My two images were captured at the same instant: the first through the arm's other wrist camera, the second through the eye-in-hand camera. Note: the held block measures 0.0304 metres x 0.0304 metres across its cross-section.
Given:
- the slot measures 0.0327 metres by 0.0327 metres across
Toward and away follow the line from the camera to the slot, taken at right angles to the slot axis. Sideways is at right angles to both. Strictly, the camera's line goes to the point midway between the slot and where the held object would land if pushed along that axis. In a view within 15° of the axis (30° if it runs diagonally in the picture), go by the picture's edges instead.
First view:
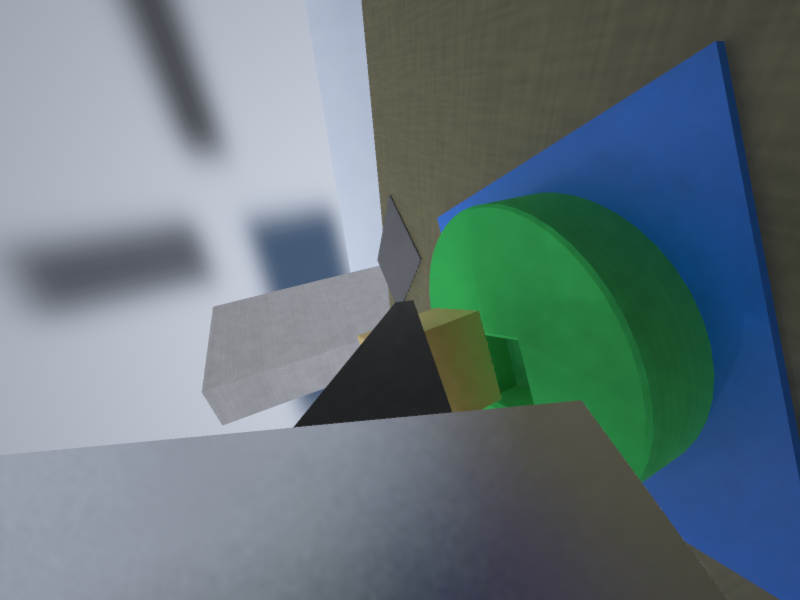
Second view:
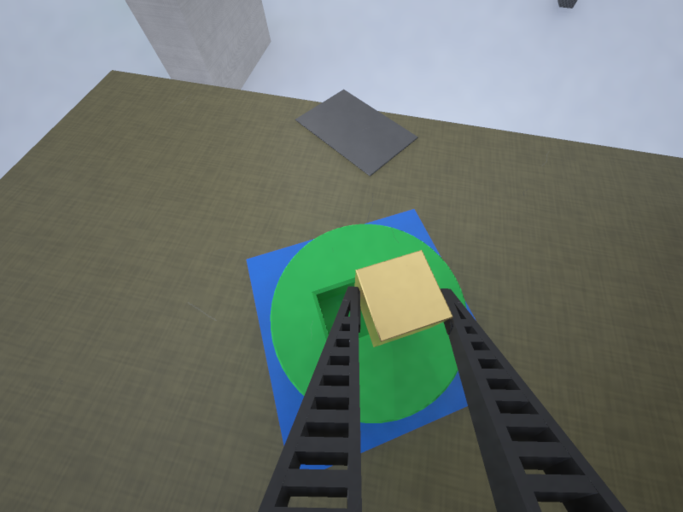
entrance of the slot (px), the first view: (498, 374)
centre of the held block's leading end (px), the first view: (465, 348)
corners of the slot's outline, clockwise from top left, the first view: (468, 334), (515, 342), (535, 425), (485, 399)
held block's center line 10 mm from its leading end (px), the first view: (442, 357)
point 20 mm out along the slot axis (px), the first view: (458, 392)
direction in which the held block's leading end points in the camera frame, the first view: [0.89, -0.29, 0.36]
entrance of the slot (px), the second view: (350, 310)
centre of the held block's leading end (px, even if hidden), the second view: (390, 308)
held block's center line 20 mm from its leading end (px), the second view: (397, 300)
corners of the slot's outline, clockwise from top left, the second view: (315, 293), (366, 277), (386, 327), (332, 347)
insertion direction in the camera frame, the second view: [-0.01, 0.43, 0.90]
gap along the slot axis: 17 mm
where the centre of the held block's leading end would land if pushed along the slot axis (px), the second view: (386, 315)
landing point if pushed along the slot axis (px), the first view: (502, 333)

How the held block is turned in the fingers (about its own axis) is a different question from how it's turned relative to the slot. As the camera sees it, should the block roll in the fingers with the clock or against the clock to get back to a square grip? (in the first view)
with the clock

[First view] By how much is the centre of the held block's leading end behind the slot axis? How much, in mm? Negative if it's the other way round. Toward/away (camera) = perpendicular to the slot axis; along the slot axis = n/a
-16

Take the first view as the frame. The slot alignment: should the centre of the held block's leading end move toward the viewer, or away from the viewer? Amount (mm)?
16 mm away

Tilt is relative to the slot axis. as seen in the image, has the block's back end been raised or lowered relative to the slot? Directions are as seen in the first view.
it's been lowered.

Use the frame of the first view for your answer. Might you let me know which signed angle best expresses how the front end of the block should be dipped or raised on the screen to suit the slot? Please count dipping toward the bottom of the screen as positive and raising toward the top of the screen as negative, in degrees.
+2°

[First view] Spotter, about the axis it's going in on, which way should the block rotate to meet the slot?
Counterclockwise

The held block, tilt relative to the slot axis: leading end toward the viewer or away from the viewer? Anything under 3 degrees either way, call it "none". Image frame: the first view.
none
